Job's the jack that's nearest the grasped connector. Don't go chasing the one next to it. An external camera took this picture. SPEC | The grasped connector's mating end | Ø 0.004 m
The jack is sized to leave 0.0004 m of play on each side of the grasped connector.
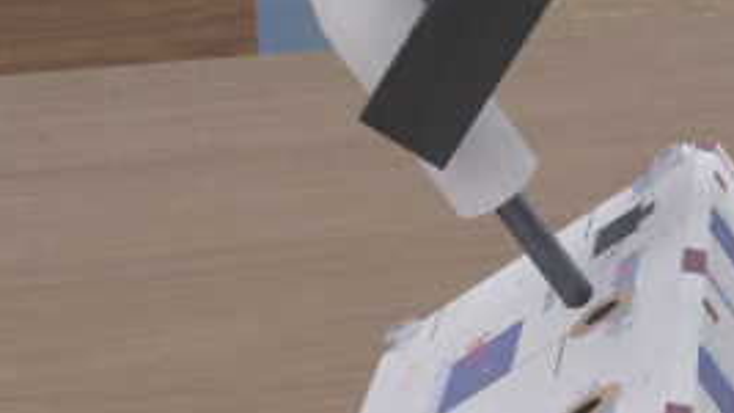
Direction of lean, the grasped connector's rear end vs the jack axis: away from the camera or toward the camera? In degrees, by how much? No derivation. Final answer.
Toward, 12°
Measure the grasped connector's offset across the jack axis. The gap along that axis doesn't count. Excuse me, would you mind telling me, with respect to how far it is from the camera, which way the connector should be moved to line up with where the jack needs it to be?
Nearer the camera
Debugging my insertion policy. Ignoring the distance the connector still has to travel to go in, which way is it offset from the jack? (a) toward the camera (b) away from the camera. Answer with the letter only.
b
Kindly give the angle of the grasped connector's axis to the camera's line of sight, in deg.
65°
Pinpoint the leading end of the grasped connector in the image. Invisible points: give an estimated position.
(582, 301)
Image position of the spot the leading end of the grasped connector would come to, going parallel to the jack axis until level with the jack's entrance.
(591, 313)
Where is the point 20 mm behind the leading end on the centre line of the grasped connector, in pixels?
(487, 172)
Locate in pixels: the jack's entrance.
(602, 312)
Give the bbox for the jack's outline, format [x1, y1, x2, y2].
[585, 300, 618, 325]
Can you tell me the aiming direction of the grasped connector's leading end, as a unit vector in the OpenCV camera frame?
[0.53, 0.71, 0.46]
